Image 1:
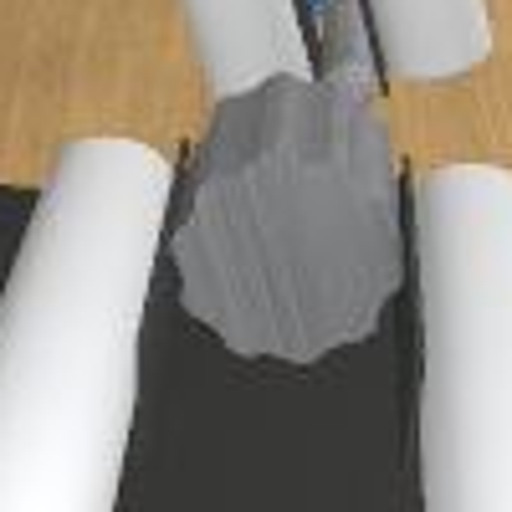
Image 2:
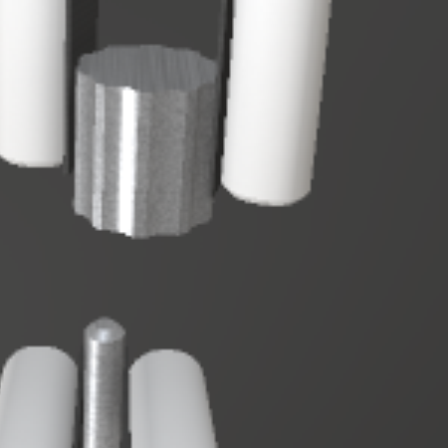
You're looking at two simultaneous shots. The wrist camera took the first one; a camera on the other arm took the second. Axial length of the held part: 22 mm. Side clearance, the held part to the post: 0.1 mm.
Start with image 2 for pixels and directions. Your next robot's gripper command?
Shift the held part 5.2 mm to the left and 1.4 mm away from the viewer. Then slide it straight on.
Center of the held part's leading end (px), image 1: (294, 170)
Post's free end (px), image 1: (348, 94)
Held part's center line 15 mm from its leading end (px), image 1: (289, 231)
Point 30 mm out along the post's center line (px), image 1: (348, 207)
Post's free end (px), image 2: (105, 323)
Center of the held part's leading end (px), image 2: (143, 204)
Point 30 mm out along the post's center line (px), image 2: (110, 148)
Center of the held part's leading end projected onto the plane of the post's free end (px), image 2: (137, 329)
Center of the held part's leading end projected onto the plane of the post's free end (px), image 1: (300, 92)
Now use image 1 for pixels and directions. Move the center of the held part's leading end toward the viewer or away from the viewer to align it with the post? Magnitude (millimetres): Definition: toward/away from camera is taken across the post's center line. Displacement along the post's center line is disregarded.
0.1 mm away
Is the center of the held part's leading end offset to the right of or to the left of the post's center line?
Left
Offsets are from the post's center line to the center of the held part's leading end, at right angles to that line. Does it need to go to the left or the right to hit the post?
right
